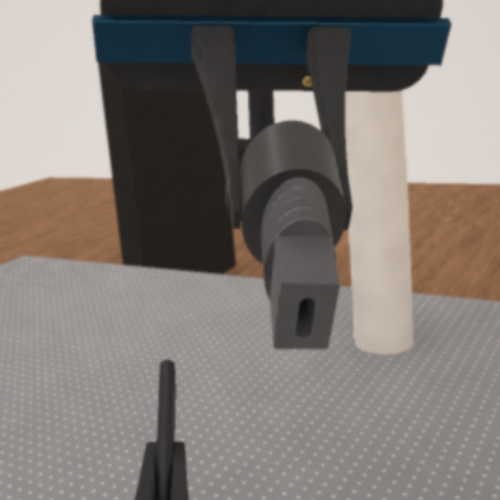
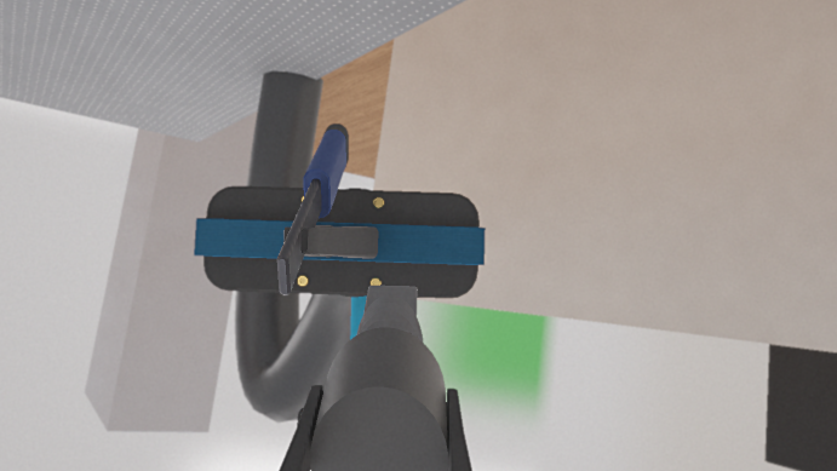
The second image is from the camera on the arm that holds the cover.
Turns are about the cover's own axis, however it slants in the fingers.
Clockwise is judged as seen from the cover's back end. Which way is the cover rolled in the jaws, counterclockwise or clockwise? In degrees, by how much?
0°

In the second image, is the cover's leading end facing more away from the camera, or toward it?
Away
